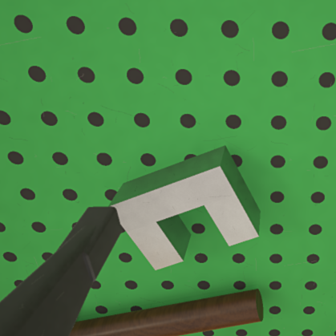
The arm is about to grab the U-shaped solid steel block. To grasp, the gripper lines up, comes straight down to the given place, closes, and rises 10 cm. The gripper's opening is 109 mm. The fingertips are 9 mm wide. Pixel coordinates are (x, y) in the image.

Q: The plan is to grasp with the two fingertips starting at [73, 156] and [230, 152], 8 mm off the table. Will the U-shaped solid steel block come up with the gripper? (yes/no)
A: no
